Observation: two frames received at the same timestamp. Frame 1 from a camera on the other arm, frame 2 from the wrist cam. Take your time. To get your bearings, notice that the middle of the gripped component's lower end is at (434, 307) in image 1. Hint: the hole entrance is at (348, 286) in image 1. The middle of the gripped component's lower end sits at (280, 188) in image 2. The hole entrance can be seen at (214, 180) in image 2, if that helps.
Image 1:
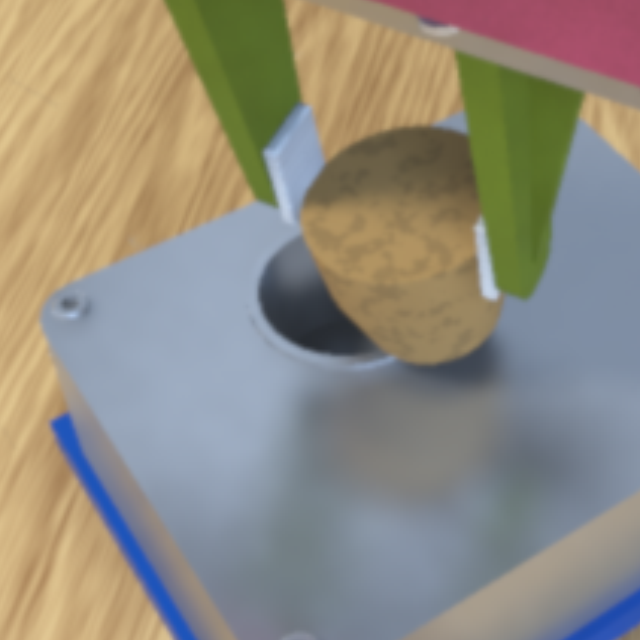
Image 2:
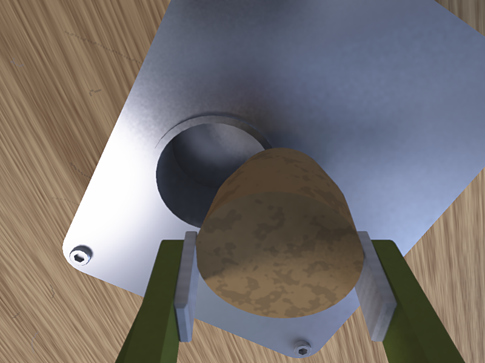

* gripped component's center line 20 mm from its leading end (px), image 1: (410, 223)
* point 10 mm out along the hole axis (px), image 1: (345, 243)
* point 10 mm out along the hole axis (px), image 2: (212, 199)
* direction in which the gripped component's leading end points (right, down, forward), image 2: [0.11, -0.51, 0.85]
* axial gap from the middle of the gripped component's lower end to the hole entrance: 4 mm
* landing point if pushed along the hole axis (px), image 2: (279, 182)
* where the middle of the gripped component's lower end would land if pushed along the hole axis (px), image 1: (434, 322)
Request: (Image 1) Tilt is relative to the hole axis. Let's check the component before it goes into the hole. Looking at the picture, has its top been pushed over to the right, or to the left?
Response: Left
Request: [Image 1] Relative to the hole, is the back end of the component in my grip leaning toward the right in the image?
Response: No
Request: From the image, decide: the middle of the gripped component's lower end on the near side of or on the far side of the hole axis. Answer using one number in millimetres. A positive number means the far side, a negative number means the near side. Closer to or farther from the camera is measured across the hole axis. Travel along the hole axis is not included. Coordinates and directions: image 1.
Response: -8
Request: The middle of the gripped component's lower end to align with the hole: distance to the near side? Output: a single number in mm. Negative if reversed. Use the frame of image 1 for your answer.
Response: -8
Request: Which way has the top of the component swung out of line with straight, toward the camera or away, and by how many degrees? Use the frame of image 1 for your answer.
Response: Toward the camera, 2°
